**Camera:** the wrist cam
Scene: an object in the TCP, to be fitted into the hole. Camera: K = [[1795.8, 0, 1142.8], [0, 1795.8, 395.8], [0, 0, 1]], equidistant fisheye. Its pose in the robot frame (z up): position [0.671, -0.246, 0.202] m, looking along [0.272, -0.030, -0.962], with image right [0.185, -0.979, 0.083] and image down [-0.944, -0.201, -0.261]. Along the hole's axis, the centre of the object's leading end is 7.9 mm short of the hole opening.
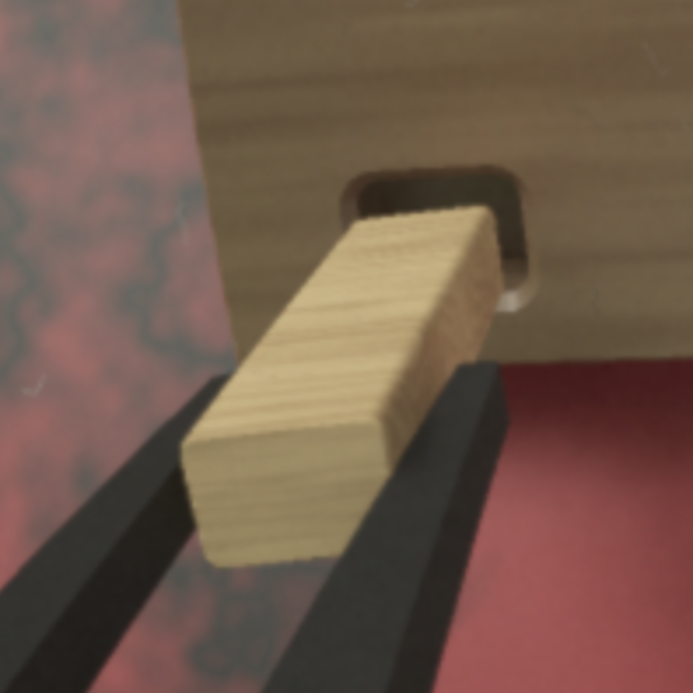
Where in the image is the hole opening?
[438, 242]
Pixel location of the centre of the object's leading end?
[427, 260]
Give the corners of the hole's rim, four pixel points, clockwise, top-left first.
[349, 186], [514, 177], [529, 297], [367, 304]
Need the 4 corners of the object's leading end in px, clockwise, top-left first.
[350, 221], [492, 204], [505, 298], [365, 315]
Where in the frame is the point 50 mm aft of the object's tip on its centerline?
[329, 426]
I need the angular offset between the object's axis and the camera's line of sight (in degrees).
17.3 degrees
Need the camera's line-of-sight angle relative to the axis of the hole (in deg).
26.0 degrees
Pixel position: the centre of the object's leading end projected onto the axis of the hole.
[419, 269]
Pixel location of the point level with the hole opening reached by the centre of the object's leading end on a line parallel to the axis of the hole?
[447, 233]
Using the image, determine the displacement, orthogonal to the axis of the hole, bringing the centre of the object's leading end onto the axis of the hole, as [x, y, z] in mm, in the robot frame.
[-1.0, 0.9, -0.6]
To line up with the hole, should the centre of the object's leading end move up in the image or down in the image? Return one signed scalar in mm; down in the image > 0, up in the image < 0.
1.0
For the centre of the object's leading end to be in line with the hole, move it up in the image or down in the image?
Down
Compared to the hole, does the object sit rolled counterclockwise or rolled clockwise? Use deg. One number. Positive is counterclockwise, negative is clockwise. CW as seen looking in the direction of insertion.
1.8
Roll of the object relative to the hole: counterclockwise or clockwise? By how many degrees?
Counterclockwise, 1.8 degrees
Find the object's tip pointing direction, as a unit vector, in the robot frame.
[0.52, 0.26, -0.82]
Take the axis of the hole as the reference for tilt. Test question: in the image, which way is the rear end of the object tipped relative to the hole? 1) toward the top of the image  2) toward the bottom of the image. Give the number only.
1
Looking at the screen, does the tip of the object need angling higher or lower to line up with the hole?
Higher
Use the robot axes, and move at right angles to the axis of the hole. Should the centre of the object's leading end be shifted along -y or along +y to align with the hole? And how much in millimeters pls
+y, 0.9 mm
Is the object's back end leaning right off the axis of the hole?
Yes
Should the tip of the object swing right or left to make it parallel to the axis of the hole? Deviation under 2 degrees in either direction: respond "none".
Right
